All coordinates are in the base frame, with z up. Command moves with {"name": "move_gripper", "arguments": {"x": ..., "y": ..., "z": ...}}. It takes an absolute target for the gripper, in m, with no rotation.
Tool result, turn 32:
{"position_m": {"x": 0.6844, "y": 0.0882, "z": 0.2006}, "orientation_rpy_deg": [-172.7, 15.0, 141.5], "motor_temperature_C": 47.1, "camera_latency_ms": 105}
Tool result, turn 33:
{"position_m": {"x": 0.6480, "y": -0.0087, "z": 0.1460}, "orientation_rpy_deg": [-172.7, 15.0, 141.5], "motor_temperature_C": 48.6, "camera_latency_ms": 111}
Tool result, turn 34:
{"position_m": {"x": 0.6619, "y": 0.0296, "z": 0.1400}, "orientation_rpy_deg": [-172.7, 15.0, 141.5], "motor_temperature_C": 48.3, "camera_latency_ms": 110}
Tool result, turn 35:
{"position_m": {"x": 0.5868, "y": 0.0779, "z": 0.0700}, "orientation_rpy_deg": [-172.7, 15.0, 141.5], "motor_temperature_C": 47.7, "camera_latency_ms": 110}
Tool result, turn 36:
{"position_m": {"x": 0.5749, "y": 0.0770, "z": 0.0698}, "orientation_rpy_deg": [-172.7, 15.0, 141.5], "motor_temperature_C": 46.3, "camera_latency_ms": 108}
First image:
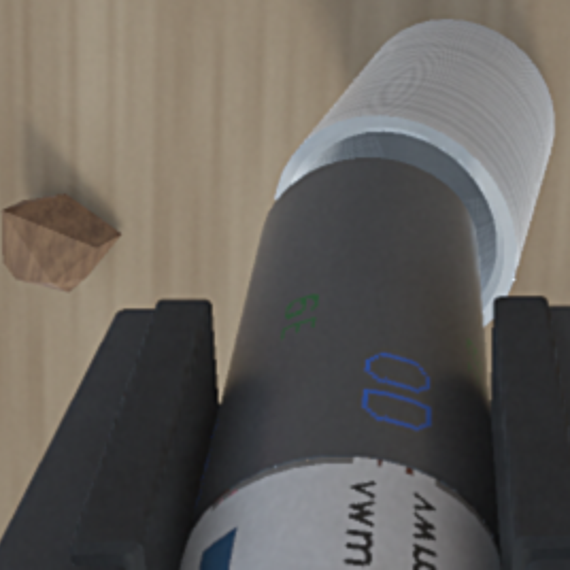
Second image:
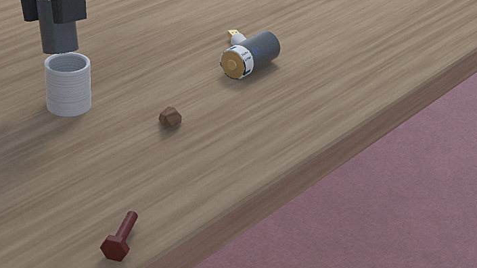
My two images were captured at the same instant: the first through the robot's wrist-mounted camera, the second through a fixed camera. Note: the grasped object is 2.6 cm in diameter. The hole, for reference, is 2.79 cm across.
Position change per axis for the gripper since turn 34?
{"x": -0.0870, "y": 0.0474, "z": -0.0702}
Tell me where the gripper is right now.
{"x": 0.5749, "y": 0.0770, "z": 0.0698}
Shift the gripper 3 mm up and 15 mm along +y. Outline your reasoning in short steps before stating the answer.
Now at {"x": 0.5749, "y": 0.0770, "z": 0.0698}
Move by {"x": 0.0000, "y": 0.0150, "z": 0.0030}
x: 0.5749 + 0.0000 = 0.5749
y: 0.0770 + 0.0150 = 0.0920
z: 0.0698 + 0.0030 = 0.0728
Answer: {"name": "move_gripper", "arguments": {"x": 0.5749, "y": 0.0920, "z": 0.0728}}
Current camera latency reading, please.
108 ms
